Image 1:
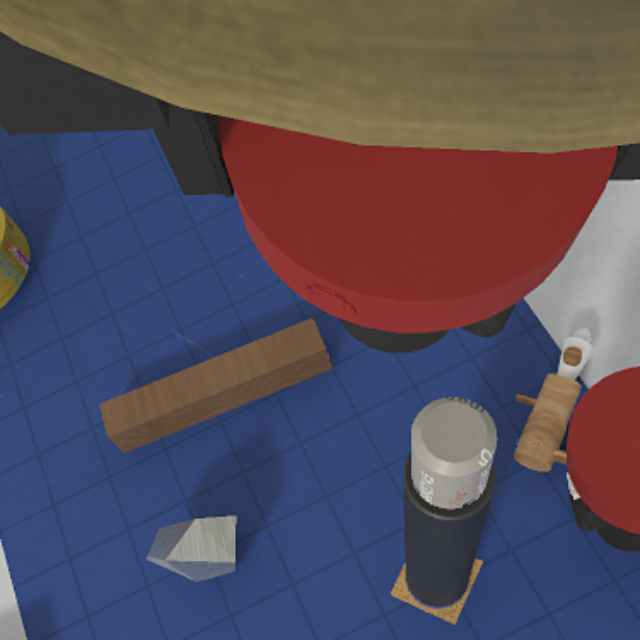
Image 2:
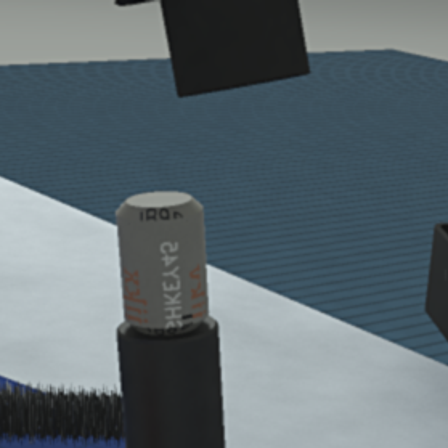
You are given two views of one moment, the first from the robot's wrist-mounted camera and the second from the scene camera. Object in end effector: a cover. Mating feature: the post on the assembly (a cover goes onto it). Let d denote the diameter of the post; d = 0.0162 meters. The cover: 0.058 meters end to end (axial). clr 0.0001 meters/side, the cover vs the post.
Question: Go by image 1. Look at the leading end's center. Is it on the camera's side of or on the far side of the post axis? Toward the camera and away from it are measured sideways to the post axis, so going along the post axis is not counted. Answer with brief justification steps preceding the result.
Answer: Image 1: leading end at [398, 289], post at [454, 432]
Image 2: leading end at [244, 86], post at [158, 199]
Let g be the gap along the axis, d the offset away from image 1's camera, and s the offset to the right in image 1
s ≈ -11.0 mm
In image 1 it looks 23.4 mm out along the axis: 0.38 g + 0.92 d + 0.08 s = 23.4
In image 2 it looks 18.3 mm out along the axis: 0.97 g - 0.21 d - 0.07 s = 18.3
Solving: g = 21.8 mm, d = 17.4 mm
Final answer: Far side

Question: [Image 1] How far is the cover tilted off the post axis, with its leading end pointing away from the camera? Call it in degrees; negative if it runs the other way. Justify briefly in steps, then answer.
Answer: Leading end at [398, 289]
30 mm back along its center line: [405, 217]
If it were straight, that would be at [395, 178]
The difference has a component of 35.8 px towards the camera
At about 5.85 px/mm, that's 35.8 / 5.85 = 6.1 mm
Its rear end leans asin(6.1 / 30) = 12° that way, so its leading end points away from the camera
Final answer: 12

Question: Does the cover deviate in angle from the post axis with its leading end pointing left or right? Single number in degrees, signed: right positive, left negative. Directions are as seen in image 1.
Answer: -3
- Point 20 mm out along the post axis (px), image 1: [459, 387]
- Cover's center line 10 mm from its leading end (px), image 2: [233, 27]
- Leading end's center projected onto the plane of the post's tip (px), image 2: [249, 210]
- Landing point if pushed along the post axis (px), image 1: [399, 347]

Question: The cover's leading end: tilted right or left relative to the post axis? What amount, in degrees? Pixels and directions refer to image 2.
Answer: Right, 7 deg

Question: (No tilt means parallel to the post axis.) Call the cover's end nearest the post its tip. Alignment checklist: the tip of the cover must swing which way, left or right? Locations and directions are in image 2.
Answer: left
